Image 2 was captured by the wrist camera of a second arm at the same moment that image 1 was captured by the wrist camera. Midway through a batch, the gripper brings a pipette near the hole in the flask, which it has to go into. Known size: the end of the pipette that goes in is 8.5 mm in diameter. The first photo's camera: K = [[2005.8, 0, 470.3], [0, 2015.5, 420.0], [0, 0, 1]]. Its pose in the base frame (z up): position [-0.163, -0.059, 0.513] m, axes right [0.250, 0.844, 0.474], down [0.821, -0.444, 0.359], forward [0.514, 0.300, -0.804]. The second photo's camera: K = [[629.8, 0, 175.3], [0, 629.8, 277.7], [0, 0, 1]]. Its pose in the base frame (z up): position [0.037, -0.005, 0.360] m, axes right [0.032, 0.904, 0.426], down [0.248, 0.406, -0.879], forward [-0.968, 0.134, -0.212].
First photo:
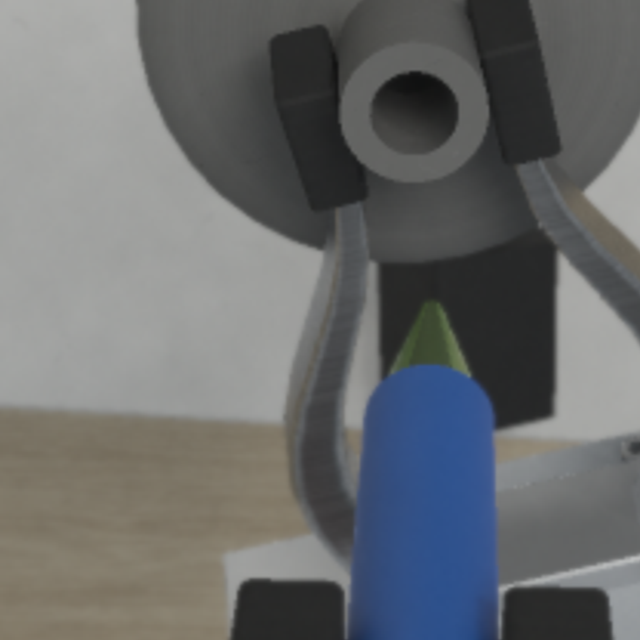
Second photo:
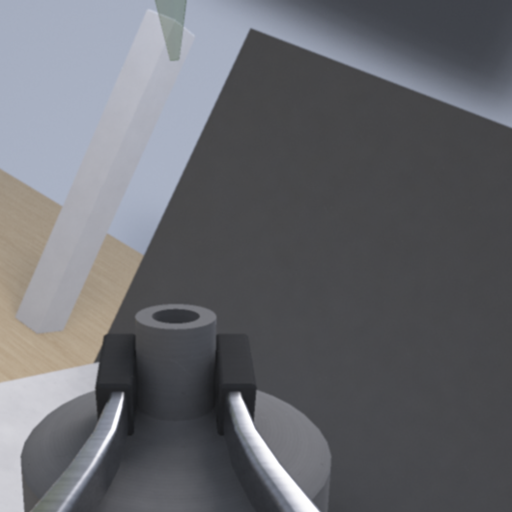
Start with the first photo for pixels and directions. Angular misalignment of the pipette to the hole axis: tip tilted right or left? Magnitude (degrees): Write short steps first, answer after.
Tip at (431, 309)
30 mm back along its center line: (426, 503)
If it were straight, that would be at (453, 502)
The difference has a component of 26.9 px left
At about 13.74 px/mm, that's 26.9 / 13.74 = 2.0 mm
Its tail end leans asin(2.0 / 30) = 4° that way, so its tip points right
=> 4 degrees right
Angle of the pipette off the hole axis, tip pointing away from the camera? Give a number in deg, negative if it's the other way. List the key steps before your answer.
Tip at (431, 309)
30 mm back along its center line: (426, 503)
If it were straight, that would be at (453, 502)
The difference has a component of 2.5 px closer to the camera
At about 11.52 px/mm, that's 2.5 / 11.52 = 0.2 mm
Its tail end leans asin(0.2 / 30) = 0° that way
=> 0
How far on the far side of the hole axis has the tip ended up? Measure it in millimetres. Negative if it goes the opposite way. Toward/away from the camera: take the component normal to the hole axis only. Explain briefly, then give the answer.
The first photo: tip at (431, 309), hole at (414, 113)
The second photo: tip at (174, 60), hole at (175, 315)
Let g be the gap along the axis, d the offset away from the first photo's camera, and s the offset to the right in the first photo
s ≈ -0.5 mm
In the first photo it looks 16.5 mm out along the axis: 0.38 g + 0.92 d = 16.5
In the second photo it looks 46.1 mm out along the axis: 0.95 g - 0.3 d - 0.04 s = 46.1
Solving: g = 47.9 mm, d = -1.9 mm
=> -1.9
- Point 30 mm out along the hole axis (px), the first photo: (428, 237)
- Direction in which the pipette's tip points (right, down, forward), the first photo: [0.00, -0.51, 0.86]
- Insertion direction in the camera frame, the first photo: [-0.07, -0.51, 0.85]
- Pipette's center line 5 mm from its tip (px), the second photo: (172, 30)
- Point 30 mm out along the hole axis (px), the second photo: (175, 161)
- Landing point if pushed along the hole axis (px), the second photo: (174, 312)
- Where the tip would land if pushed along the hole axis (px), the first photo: (408, 97)
